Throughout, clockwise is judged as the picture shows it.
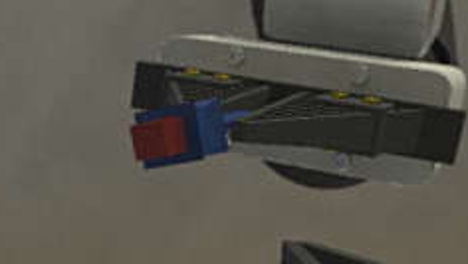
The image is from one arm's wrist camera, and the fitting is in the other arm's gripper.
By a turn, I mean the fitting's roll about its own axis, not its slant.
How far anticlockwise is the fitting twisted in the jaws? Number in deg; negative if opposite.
20
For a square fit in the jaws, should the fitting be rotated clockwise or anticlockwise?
clockwise
